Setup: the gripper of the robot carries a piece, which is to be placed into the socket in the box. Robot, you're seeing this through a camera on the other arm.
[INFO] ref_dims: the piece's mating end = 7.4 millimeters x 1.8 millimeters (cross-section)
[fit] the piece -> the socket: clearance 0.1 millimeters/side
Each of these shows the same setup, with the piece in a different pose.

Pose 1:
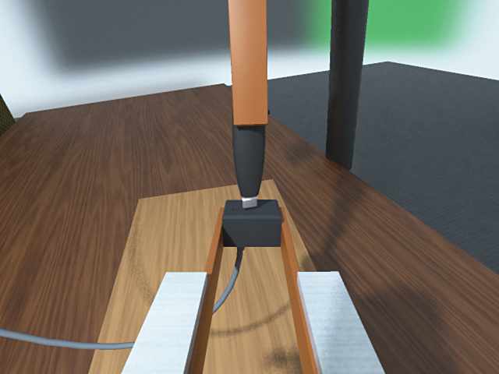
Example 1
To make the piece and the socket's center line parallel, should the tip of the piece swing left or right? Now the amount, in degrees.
0°

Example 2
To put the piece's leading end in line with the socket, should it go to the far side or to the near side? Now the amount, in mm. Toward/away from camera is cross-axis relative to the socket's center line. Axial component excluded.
1 mm to the far side

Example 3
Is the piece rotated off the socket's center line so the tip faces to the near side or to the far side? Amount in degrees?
2° to the far side

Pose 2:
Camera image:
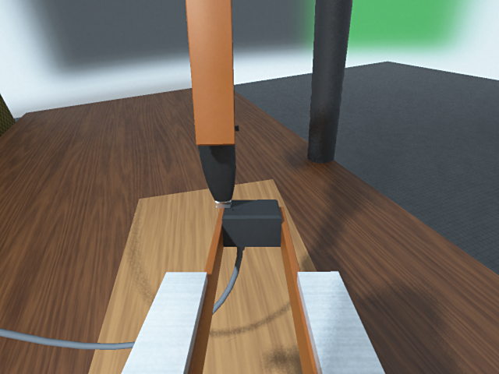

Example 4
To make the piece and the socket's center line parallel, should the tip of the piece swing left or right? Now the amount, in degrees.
2° left

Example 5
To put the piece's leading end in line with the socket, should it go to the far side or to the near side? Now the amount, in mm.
3 mm to the near side

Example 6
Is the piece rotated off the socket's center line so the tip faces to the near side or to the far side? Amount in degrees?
23° to the far side

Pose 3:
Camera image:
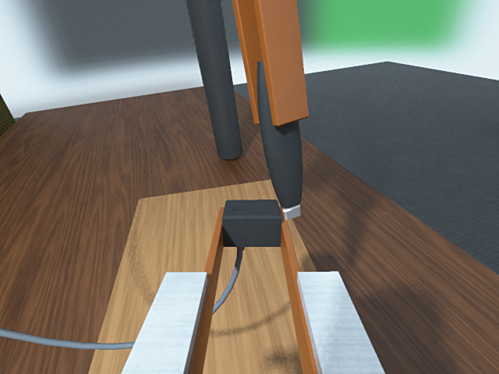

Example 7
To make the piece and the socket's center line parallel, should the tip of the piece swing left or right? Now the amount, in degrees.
10° left

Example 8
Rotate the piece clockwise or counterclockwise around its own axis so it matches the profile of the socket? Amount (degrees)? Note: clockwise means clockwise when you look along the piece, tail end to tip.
20° clockwise

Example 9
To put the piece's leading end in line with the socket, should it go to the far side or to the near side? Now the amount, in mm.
18 mm to the far side

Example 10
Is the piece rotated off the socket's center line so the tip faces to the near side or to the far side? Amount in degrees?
3° to the far side

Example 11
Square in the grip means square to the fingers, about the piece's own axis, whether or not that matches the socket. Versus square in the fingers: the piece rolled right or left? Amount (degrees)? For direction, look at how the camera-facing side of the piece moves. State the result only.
11° left

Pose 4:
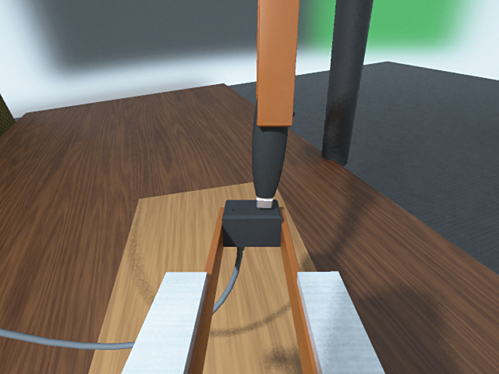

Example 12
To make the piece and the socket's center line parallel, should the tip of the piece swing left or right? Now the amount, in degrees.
3° right

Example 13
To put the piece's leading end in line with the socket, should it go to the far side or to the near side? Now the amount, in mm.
2 mm to the far side

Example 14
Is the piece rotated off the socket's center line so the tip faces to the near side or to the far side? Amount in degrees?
5° to the far side
